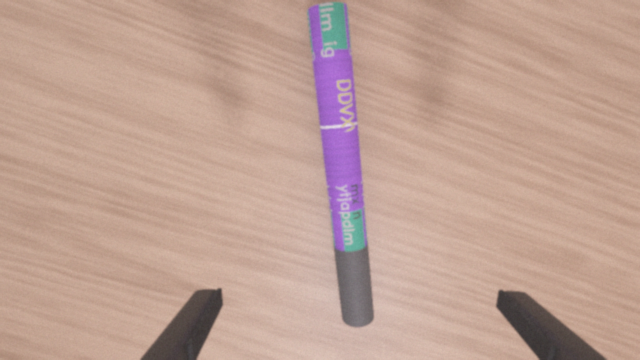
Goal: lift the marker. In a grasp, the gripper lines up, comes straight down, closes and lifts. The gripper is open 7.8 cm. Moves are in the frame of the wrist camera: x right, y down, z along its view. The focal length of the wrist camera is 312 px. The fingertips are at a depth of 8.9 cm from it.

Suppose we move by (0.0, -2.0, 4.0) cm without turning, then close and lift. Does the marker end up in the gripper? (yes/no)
no

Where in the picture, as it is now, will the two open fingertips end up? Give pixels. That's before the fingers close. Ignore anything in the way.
(252, 212) and (440, 213)

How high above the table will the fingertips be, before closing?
2.0 cm

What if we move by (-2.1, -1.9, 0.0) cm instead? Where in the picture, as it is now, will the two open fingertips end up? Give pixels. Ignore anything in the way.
(151, 231) and (424, 232)

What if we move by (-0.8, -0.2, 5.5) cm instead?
(242, 248) and (411, 249)
